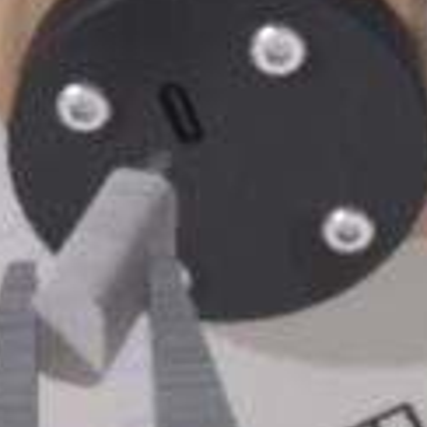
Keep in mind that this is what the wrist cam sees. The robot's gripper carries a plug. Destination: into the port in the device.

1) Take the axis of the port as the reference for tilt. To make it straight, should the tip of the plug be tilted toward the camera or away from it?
The tip should be tilted 2° toward the camera.
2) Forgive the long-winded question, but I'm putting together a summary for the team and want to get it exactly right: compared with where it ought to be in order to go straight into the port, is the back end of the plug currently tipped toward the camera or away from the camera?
Toward
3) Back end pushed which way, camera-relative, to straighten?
Away from the camera.
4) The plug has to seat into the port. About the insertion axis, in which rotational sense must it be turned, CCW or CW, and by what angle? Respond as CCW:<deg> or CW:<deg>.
CCW:21
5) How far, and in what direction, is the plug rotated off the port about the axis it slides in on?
21 degrees clockwise
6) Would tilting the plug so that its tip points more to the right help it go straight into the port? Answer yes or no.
no
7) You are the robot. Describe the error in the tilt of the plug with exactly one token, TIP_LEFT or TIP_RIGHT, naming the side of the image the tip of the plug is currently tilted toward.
TIP_RIGHT
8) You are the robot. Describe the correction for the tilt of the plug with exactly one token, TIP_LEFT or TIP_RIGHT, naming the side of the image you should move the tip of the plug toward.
TIP_LEFT
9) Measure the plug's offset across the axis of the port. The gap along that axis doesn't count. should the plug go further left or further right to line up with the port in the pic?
further right
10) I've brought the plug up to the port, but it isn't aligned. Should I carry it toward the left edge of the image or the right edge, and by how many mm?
The right edge, 1.4 mm
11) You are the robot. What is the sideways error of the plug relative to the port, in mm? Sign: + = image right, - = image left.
-1.4 mm
